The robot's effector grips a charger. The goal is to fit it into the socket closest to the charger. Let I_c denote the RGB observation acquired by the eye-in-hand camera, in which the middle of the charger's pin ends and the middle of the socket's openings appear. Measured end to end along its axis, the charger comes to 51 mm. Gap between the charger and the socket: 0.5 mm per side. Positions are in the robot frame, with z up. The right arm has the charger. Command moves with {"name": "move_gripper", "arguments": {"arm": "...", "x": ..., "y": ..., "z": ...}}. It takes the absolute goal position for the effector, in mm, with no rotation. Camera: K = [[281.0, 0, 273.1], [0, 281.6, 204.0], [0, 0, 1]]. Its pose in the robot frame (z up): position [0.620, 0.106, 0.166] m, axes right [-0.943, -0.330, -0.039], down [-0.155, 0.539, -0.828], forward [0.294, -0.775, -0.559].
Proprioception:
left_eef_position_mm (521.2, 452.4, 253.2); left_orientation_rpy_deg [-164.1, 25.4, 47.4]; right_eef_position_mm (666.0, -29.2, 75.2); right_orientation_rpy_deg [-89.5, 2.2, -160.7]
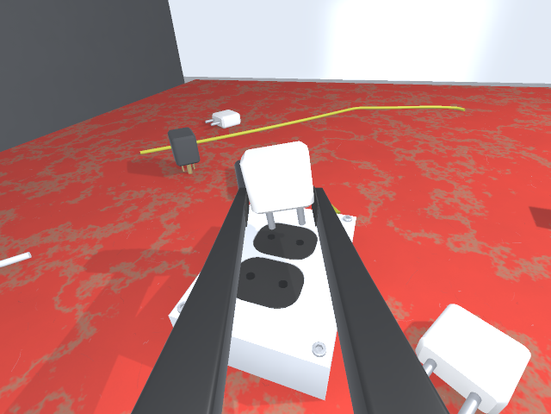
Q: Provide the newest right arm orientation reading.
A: [-89.5, 2.2, -160.7]
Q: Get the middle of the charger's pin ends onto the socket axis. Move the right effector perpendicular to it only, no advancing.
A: {"name": "move_gripper", "arguments": {"arm": "right", "x": 666.5, "y": -26.2, "z": 75.2}}
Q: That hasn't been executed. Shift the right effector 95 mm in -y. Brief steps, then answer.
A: Now at (666.0, -29.2, 75.2)
Move by (0.0, -95.0, 0.0)
x: 666.0 + 0.0 = 666.0
y: -29.2 - 95.0 = -124.2
z: 75.2 + 0.0 = 75.2
Answer: {"name": "move_gripper", "arguments": {"arm": "right", "x": 666.0, "y": -124.2, "z": 75.2}}
